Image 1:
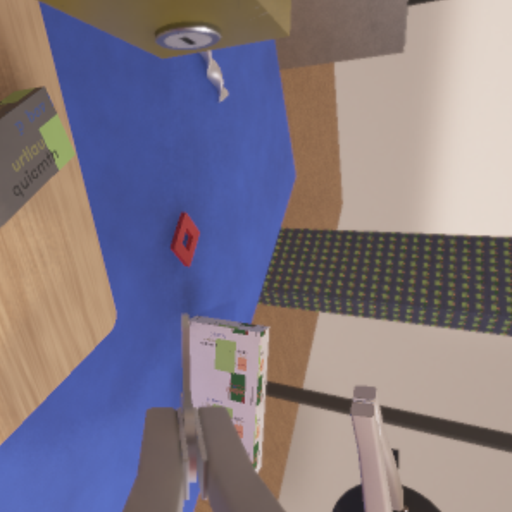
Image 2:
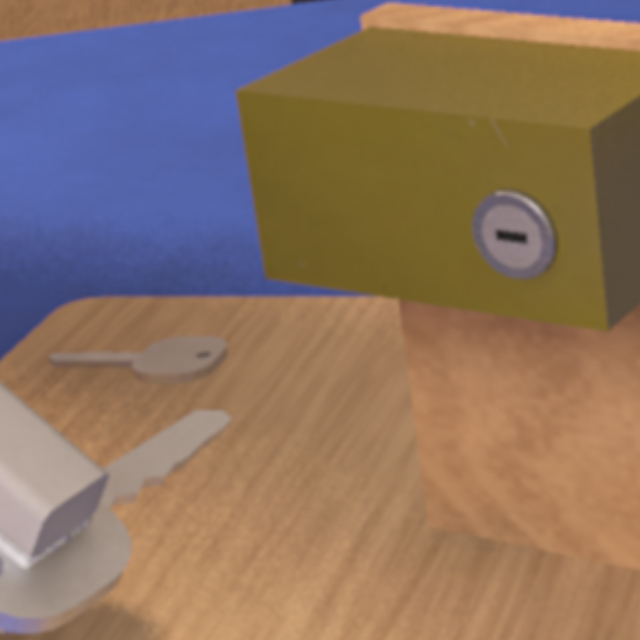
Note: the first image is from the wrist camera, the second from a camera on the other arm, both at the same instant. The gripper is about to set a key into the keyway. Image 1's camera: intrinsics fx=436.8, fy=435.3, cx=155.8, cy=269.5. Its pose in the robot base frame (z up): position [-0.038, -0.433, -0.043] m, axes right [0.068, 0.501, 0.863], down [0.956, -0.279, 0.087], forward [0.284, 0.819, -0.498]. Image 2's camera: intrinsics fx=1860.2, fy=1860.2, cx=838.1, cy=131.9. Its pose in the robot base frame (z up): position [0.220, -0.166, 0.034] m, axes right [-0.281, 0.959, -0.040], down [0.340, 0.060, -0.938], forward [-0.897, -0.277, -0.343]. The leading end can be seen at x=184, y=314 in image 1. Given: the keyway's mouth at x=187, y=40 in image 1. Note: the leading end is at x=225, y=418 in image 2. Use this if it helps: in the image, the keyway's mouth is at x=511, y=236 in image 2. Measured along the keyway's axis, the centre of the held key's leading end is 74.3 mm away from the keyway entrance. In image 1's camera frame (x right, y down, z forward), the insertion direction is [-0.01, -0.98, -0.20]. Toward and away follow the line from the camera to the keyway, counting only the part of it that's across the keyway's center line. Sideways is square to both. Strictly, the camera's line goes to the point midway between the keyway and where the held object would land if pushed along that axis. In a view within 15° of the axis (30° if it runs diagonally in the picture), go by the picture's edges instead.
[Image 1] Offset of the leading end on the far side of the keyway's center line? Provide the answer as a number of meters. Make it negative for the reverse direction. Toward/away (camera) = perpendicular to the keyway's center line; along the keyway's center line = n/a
-0.0036
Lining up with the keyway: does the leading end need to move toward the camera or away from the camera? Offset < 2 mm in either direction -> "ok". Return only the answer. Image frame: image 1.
away
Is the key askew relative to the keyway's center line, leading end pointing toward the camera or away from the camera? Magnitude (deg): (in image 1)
away, 1°
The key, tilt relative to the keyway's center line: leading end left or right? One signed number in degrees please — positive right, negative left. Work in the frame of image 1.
-1
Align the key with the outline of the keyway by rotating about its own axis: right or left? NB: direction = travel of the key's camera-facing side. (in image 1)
left
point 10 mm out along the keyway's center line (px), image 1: x=187, y=80
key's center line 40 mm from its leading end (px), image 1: x=187, y=440
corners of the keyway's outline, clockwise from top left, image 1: x=178, y=38, x=185, y=36, x=197, y=43, x=189, y=44
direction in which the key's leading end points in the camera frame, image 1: [-0.04, -0.98, -0.17]
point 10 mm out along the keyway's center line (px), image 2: x=481, y=258
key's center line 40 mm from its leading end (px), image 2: x=17, y=552
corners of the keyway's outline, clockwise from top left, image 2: x=495, y=229, x=527, y=233, x=528, y=244, x=496, y=240
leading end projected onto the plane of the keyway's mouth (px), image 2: x=494, y=230
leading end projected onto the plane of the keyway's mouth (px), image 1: x=184, y=36
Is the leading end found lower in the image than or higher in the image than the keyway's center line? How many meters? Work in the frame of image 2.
higher, 0.0028 m
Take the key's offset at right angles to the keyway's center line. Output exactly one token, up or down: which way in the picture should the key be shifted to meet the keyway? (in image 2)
down
